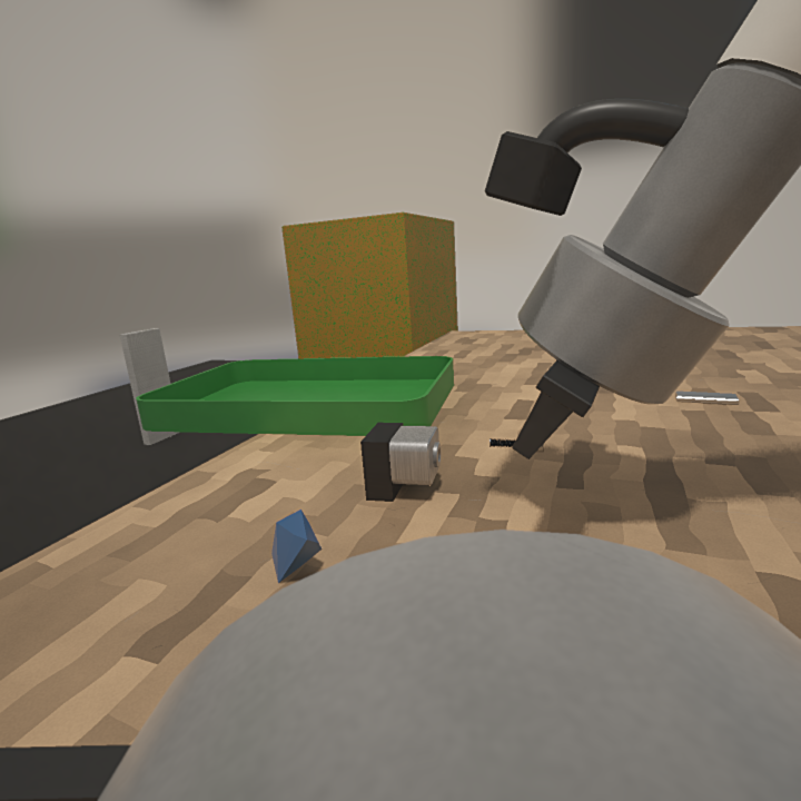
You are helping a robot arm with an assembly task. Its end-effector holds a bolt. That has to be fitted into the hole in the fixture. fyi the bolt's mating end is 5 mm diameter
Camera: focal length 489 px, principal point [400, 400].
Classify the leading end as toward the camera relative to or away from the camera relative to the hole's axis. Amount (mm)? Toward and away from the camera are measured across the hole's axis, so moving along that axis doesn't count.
Unclear from this view: somewhere between 13 mm toward and 2 mm away. I'd look again from closer, or from another side.

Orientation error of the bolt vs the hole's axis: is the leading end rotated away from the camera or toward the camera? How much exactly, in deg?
Unclear from this view: probably between 10° toward and 18° away. I'd look again from closer, or from another side.

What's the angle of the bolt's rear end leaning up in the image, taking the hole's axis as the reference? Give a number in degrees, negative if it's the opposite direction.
-1
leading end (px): [489, 442]
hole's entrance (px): [439, 454]
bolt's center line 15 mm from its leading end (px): [519, 443]
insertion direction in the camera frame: [-0.97, 0.00, 0.26]
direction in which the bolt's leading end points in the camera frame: [-0.97, -0.02, 0.25]
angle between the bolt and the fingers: 60°
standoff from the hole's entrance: 27 mm
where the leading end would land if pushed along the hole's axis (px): [438, 441]
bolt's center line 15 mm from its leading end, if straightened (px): [519, 443]
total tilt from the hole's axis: 1°
